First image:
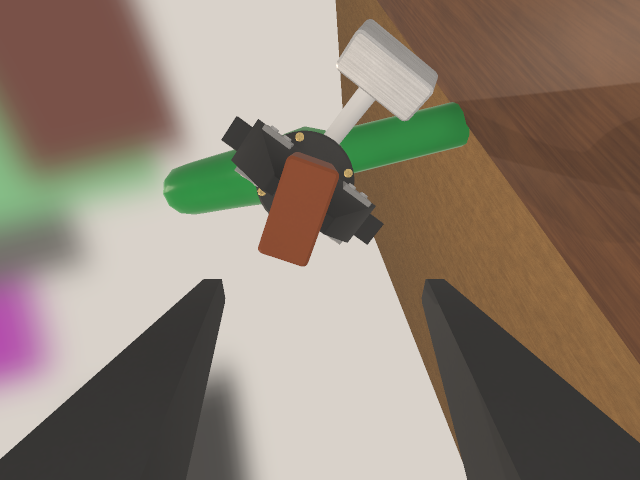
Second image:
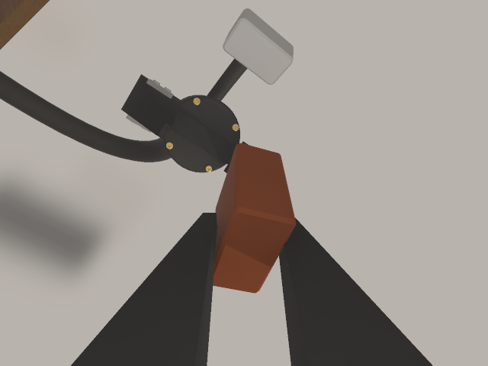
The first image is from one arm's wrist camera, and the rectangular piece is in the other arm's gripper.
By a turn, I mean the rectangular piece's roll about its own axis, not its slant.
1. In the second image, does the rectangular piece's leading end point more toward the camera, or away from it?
Away
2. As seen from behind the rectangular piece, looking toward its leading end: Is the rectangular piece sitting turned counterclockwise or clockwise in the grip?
Clockwise
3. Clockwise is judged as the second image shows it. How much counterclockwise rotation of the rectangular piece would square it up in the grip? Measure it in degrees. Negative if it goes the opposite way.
17
